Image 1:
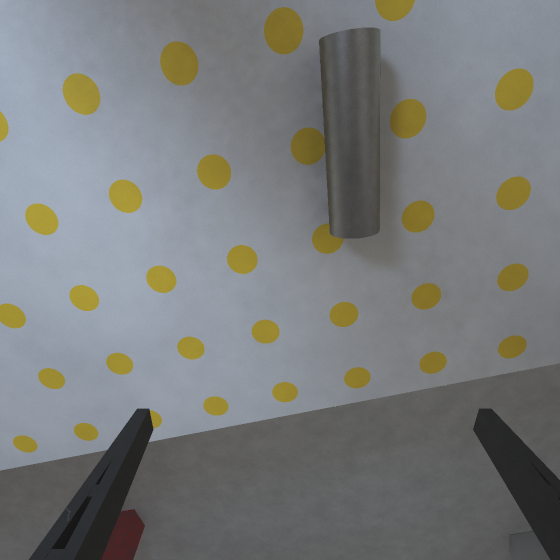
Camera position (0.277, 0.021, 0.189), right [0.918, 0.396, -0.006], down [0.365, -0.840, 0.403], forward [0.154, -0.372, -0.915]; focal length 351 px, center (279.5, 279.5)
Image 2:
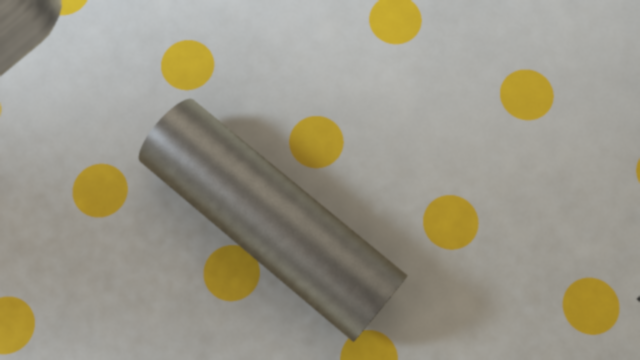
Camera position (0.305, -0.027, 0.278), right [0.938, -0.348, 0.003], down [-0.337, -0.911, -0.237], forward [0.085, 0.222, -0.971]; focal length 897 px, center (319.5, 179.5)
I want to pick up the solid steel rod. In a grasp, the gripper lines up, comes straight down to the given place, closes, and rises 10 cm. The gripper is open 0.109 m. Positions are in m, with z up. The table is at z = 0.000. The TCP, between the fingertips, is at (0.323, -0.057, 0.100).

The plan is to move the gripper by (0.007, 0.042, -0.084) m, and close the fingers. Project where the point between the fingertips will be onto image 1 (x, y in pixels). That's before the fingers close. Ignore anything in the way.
(347, 241)

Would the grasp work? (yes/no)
no

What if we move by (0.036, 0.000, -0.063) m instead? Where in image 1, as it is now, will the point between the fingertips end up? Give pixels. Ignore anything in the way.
(367, 347)

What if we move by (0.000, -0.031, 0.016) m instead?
(275, 521)

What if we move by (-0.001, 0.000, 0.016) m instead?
(313, 459)

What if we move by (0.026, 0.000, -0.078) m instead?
(344, 325)
